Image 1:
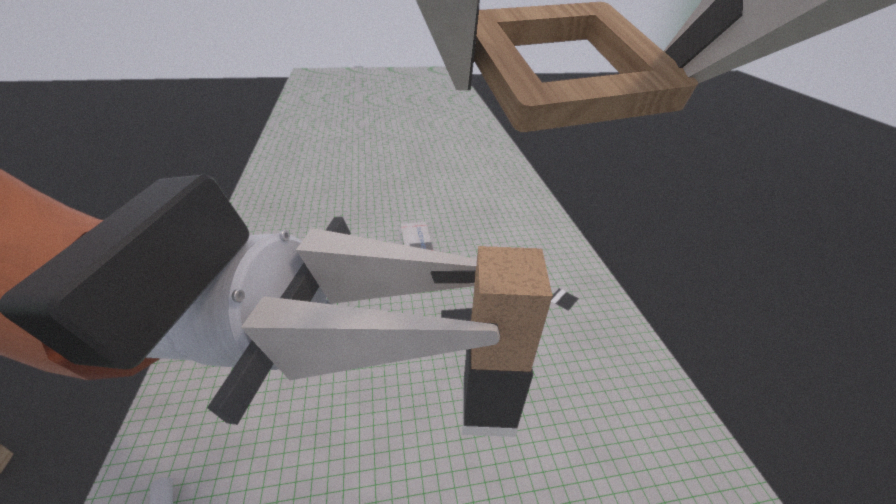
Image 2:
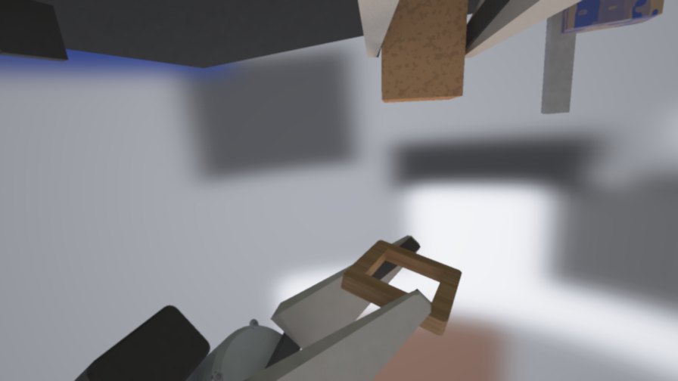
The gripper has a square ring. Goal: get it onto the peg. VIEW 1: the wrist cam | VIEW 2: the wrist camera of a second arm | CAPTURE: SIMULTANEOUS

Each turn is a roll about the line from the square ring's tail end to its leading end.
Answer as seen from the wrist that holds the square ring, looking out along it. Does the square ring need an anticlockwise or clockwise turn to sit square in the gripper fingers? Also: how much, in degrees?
clockwise, 18.1°

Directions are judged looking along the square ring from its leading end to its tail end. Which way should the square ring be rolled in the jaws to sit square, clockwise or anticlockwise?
anticlockwise

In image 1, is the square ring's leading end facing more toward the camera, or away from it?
away
